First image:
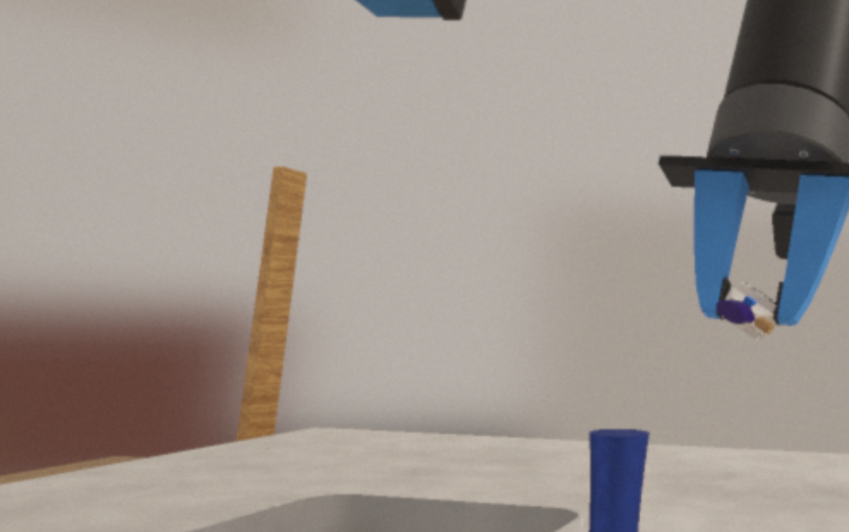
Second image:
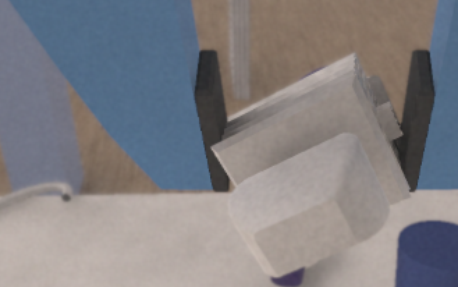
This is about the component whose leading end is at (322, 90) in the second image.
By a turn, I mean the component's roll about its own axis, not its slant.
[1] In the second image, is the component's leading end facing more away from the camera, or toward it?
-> Away

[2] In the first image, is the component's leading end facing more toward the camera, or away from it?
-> Toward

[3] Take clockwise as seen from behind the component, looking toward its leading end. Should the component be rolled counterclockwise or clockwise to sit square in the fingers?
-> Clockwise

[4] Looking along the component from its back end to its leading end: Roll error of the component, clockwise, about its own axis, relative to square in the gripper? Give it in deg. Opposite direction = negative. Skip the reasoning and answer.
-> -27
